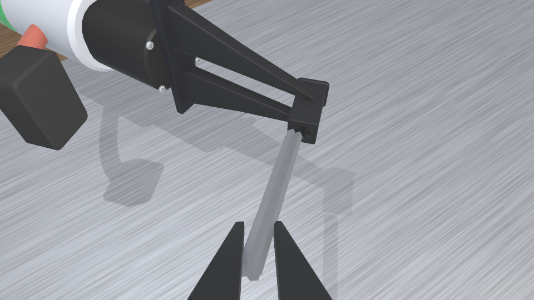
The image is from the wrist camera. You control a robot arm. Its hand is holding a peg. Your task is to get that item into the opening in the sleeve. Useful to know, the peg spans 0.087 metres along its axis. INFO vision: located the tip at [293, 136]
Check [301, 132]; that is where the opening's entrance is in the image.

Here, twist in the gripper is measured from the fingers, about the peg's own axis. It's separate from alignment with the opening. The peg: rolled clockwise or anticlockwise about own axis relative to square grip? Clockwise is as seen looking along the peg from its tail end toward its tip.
anticlockwise

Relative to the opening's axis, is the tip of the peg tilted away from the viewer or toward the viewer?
away

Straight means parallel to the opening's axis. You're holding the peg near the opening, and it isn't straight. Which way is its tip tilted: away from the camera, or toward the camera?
away

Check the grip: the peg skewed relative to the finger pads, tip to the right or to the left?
right

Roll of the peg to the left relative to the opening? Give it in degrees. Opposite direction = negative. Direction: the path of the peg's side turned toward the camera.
31

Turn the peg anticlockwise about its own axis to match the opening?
no
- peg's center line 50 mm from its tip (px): [272, 199]
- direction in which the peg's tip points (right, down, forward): [0.24, -0.58, 0.78]
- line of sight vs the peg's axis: 35°
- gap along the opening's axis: 4 mm
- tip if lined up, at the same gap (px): [300, 137]
